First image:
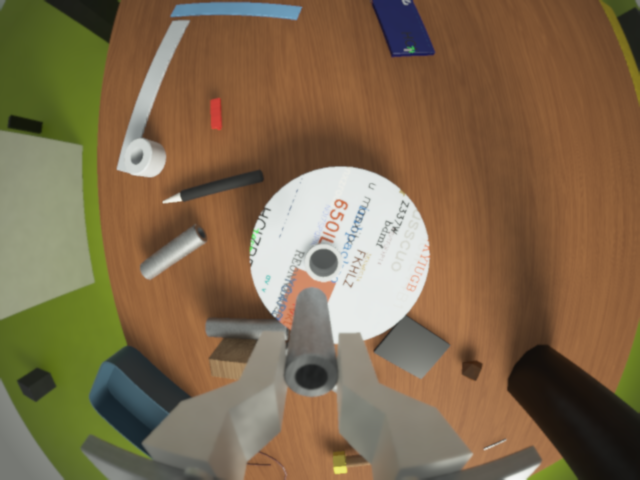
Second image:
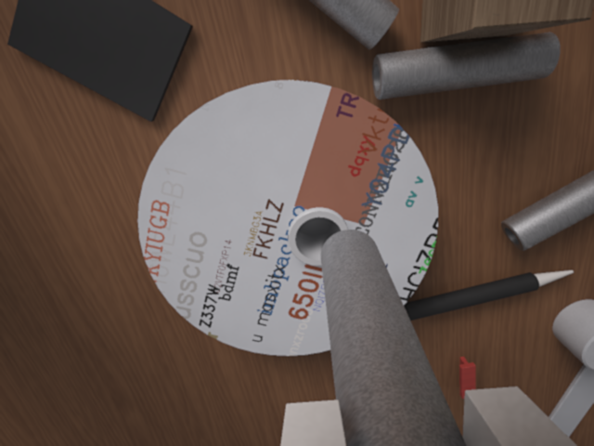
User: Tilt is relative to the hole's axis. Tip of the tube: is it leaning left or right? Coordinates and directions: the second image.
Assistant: Right.

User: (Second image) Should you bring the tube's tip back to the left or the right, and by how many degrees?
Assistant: The left, 2°

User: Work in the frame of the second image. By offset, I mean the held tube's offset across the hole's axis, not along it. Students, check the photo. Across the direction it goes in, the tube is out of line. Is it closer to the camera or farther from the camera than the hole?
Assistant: Closer

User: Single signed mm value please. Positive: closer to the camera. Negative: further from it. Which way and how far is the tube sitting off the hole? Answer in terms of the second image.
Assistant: 12

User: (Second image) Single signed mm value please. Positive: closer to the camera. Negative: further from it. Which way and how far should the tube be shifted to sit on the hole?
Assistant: -12

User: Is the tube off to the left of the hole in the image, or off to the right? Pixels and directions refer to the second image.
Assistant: It's off to the right.

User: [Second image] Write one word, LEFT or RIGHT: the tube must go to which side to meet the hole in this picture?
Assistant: LEFT
